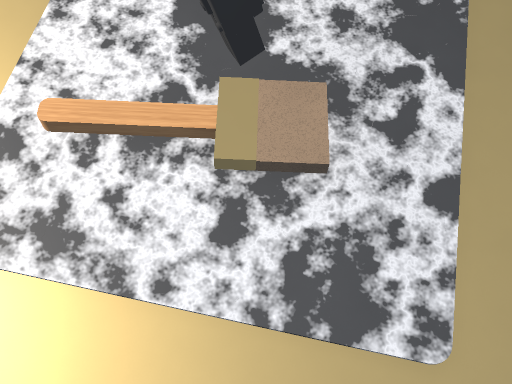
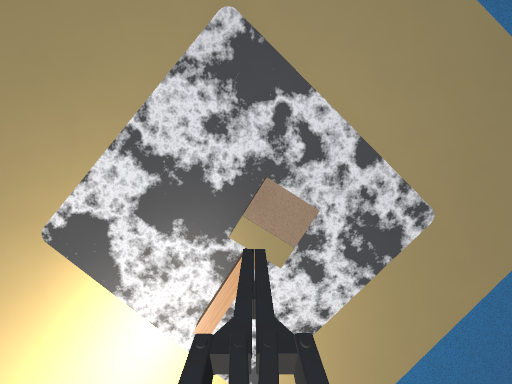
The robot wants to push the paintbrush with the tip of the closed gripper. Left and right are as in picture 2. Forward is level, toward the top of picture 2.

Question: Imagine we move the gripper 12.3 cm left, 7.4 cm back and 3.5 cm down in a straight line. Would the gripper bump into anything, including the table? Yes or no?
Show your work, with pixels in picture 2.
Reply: Path of the gripper's tip: [254, 258] to [126, 314]
Height above the table: 6.3 cm to 2.8 cm
Nothing is in the way.
Answer: No
